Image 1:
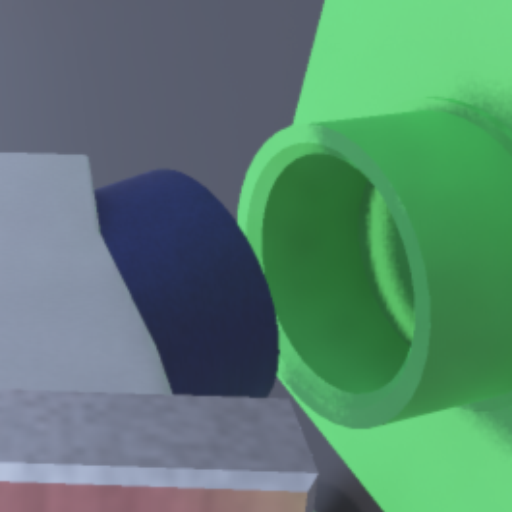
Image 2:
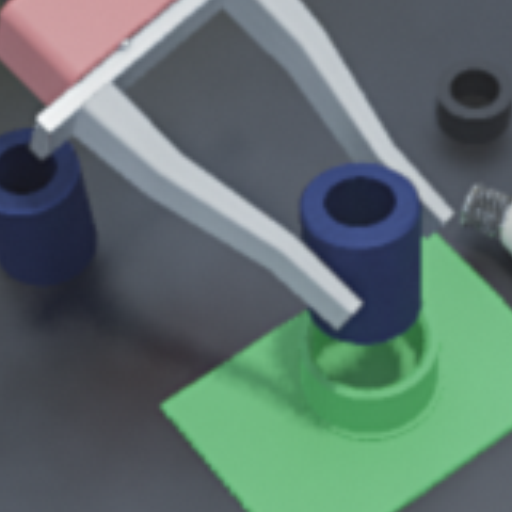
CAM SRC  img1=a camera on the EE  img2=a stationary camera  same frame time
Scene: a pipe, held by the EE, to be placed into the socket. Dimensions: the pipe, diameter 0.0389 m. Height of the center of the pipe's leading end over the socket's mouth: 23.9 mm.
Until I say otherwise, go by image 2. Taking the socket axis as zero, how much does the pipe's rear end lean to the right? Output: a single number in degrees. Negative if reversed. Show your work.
Leading end at (365, 302)
30 mm back along its center line: (361, 238)
If it were straight, that would be at (363, 250)
The difference has a component of 1.1 px to the left
At about 3.11 px/mm, that's 1.1 / 3.11 = 0.4 mm
Its rear end leans asin(0.4 / 30) = 1° that way, so its leading end points to the right
Final answer: -1

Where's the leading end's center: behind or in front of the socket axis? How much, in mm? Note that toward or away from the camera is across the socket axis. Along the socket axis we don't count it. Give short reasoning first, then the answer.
Image 2: leading end at (365, 302), socket at (368, 337)
Image 1: leading end at (193, 289), socket at (320, 273)
Let g be the gap along the axis, d the offset away from image 2's camera, and s the offset to the right in image 2
s ≈ -0.8 mm
In image 2 it looks 11.9 mm out along the axis: 0.53 g + 0.85 d = 11.9
In image 1 it looks 19.2 mm out along the axis: 0.82 g - 0.1 d + 0.57 s = 19.2
Solving: g = 23.9 mm, d = -0.9 mm
Final answer: in front, 0.9 mm

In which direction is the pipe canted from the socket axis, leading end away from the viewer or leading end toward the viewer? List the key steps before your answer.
If it were straight, the pipe would be seen about 33° from end-on
It's seen about 43° from end-on
Its rear end leans 43 - 33 = 10° away from the viewer, so its leading end points toward the viewer
Final answer: toward
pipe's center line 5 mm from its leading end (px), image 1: (167, 300)
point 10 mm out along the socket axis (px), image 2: (367, 322)
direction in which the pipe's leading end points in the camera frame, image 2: [0.03, 0.65, 0.76]
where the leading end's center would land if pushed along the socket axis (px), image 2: (366, 339)
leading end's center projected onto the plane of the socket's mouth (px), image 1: (321, 267)

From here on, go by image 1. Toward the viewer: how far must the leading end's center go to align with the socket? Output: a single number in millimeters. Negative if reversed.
-0.6

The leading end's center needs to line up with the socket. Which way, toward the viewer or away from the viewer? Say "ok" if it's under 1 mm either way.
ok
